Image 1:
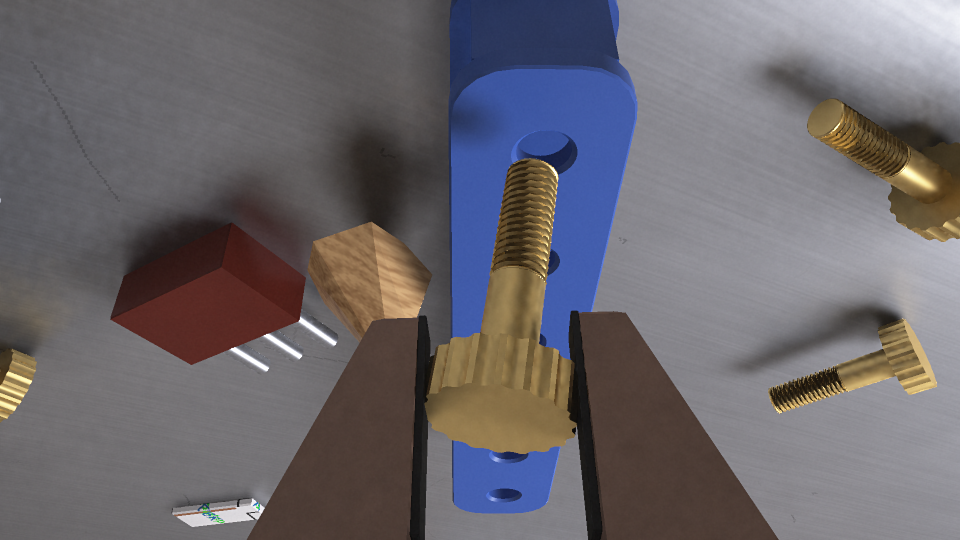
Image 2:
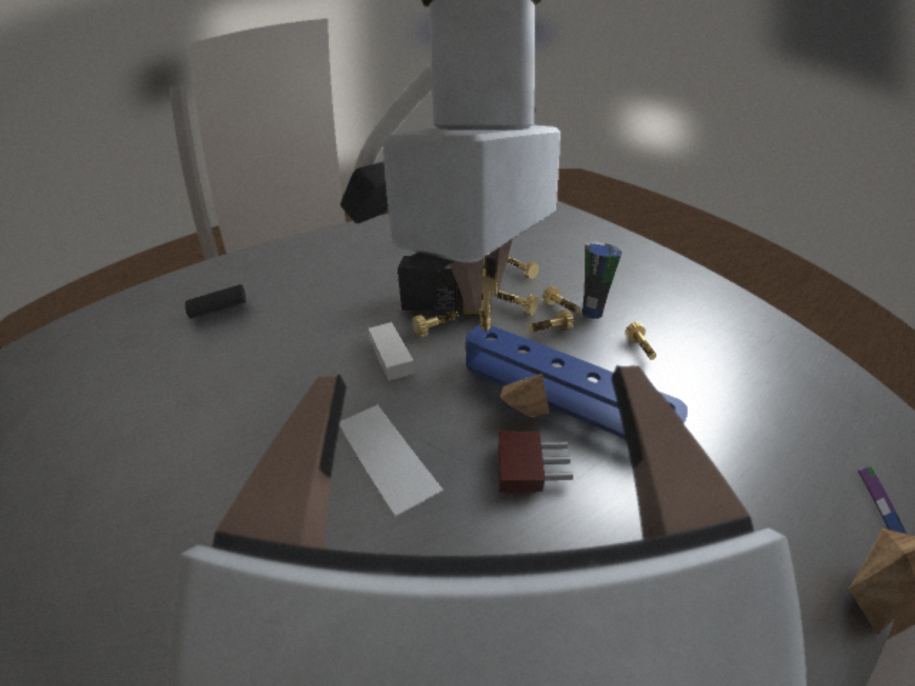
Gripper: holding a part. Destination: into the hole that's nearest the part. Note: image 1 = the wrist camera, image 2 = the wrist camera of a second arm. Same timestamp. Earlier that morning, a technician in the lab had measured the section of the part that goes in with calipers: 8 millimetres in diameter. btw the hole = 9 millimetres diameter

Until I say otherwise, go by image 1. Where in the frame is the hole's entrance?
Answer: x=544, y=154

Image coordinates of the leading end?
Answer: x=532, y=174

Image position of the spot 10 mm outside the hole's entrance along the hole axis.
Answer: x=548, y=200

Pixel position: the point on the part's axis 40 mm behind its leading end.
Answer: x=498, y=417

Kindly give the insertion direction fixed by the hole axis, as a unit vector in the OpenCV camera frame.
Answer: [-0.01, -0.79, 0.62]

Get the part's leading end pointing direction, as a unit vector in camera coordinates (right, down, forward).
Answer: [0.15, -0.80, 0.58]

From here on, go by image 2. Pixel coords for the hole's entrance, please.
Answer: x=490, y=336

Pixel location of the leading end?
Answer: x=485, y=327

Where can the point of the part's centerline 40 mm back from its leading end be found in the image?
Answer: x=483, y=284

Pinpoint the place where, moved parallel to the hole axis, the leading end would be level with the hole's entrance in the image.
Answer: x=485, y=336

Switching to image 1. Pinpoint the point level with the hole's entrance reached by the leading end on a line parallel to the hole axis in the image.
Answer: x=529, y=138

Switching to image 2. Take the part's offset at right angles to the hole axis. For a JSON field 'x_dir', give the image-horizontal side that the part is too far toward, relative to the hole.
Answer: left

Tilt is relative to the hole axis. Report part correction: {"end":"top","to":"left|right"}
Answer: {"end":"top","to":"right"}

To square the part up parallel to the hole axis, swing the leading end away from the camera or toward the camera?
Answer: toward

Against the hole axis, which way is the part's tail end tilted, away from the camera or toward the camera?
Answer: toward

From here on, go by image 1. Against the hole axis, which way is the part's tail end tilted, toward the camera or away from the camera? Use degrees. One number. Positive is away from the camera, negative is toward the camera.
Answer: 1.2
